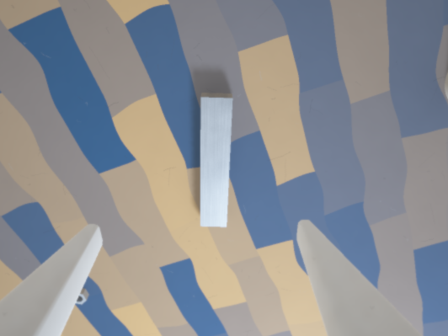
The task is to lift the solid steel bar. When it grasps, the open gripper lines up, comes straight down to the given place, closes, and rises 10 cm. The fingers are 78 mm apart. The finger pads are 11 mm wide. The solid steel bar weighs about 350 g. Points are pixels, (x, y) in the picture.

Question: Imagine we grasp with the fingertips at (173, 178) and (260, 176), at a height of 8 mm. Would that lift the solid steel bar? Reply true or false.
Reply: true
